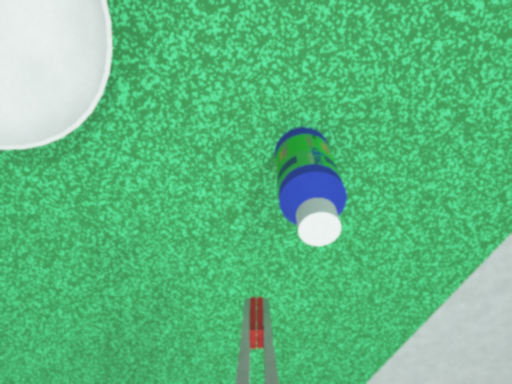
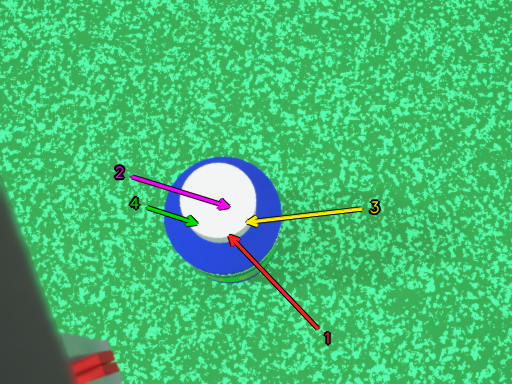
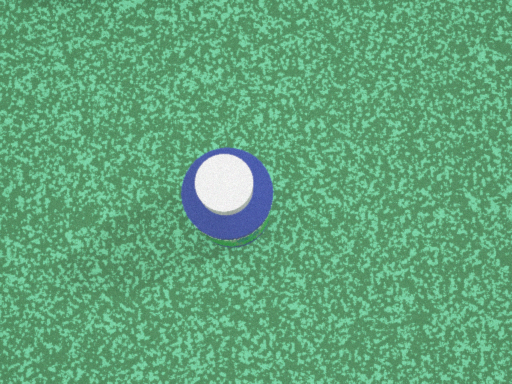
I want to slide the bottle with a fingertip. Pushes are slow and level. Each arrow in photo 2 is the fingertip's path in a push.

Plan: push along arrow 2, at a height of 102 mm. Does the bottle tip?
Yes.
